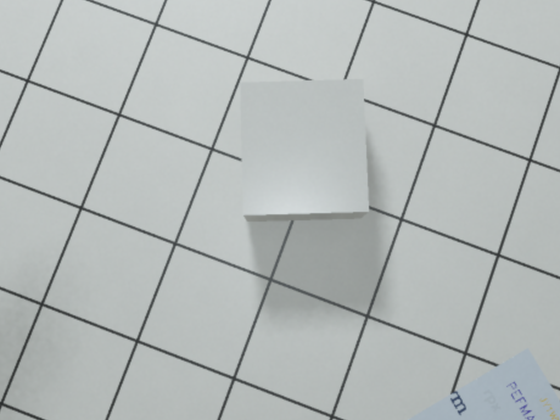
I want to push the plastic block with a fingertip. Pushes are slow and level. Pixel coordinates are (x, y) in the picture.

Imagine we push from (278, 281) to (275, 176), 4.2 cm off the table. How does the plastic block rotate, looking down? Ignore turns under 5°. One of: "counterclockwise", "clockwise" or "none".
clockwise
